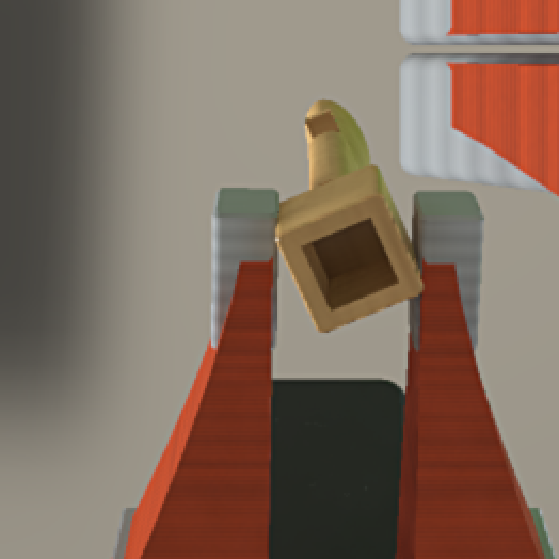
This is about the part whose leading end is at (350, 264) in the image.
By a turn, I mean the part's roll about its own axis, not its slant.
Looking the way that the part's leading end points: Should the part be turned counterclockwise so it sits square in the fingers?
Yes
